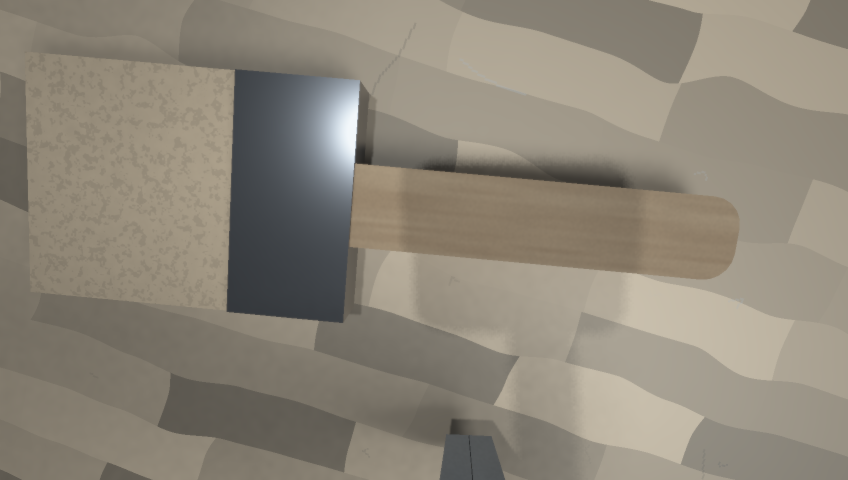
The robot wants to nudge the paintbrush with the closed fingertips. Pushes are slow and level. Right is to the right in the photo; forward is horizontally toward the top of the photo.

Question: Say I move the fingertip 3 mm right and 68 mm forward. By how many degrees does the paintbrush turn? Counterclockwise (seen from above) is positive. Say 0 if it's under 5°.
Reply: 19
